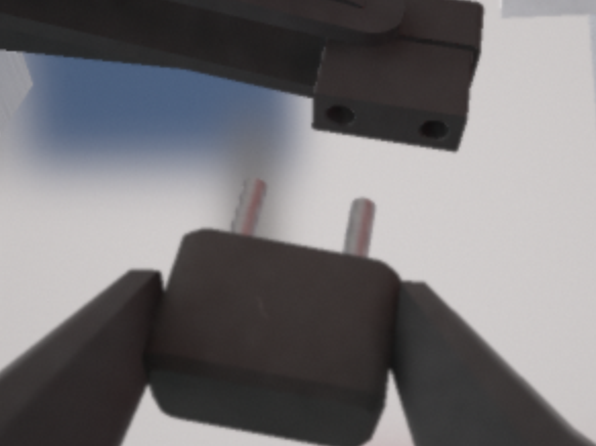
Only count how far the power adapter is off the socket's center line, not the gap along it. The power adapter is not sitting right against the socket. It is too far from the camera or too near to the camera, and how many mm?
Too near to the camera, by 7 mm.
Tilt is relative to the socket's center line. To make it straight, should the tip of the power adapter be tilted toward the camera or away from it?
The tip should be tilted 3° toward the camera.
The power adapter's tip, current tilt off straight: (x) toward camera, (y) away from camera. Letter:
y
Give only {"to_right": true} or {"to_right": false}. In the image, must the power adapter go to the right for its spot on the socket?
{"to_right": true}
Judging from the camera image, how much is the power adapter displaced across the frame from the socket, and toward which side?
12 mm toward the left
